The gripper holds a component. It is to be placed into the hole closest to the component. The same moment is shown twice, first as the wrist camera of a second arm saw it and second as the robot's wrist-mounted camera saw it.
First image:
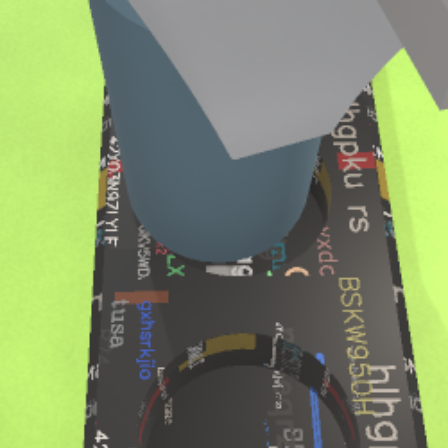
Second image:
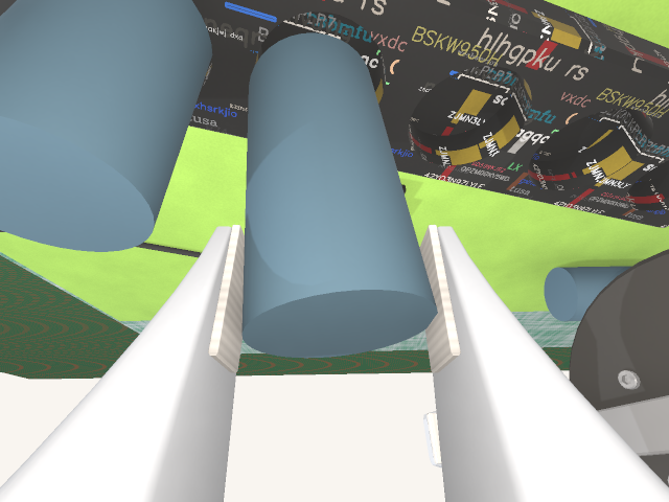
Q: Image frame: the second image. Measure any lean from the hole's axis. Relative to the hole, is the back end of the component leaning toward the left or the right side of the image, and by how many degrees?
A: Toward the right side, 6.5 degrees

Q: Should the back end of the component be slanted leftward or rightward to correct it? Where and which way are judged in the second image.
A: It should be slanted leftward.

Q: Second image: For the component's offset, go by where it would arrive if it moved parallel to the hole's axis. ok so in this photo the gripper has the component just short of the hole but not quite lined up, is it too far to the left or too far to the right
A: too far to the left

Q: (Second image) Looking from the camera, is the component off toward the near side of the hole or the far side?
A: Far side

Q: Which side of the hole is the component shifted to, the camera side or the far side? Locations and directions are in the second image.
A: The far side, 3 mm.
